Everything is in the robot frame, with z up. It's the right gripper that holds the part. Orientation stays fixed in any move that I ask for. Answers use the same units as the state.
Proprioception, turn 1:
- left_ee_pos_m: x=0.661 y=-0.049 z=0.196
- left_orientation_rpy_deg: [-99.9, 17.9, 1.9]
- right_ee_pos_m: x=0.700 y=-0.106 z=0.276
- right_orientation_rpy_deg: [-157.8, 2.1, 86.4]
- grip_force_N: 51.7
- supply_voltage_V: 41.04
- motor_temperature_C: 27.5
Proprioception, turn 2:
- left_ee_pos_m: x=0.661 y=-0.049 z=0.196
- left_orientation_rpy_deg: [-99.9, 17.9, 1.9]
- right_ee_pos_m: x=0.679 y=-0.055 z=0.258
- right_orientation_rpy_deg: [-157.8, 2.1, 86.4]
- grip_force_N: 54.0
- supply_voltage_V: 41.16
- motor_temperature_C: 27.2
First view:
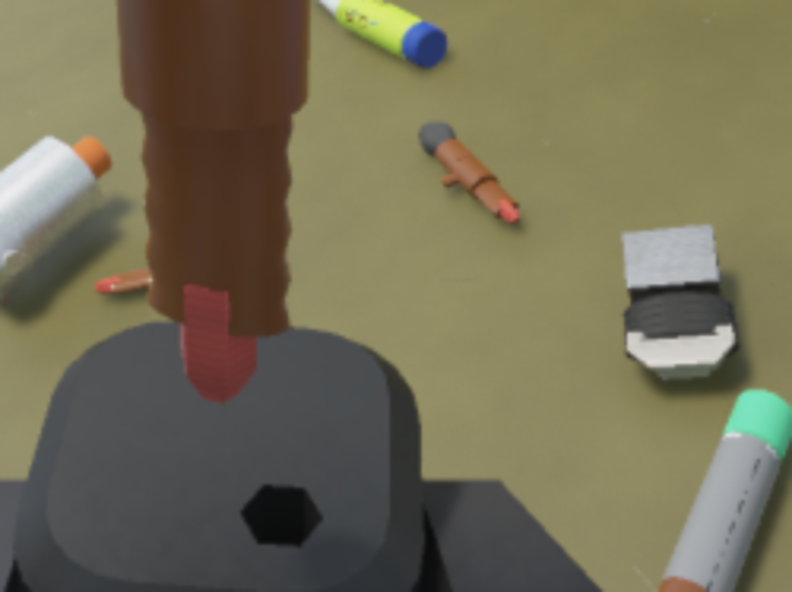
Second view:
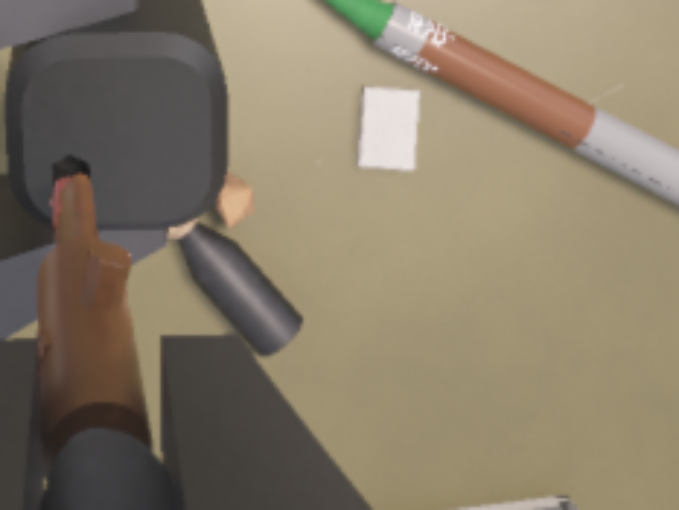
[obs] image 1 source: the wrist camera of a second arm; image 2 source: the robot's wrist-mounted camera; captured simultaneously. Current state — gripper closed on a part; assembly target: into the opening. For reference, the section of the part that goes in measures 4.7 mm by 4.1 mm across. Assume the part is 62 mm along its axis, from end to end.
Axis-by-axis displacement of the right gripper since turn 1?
x=-0.021 y=0.051 z=-0.018
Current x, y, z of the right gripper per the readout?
x=0.679 y=-0.055 z=0.258
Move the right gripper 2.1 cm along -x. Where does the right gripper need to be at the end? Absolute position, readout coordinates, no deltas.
x=0.658 y=-0.055 z=0.258
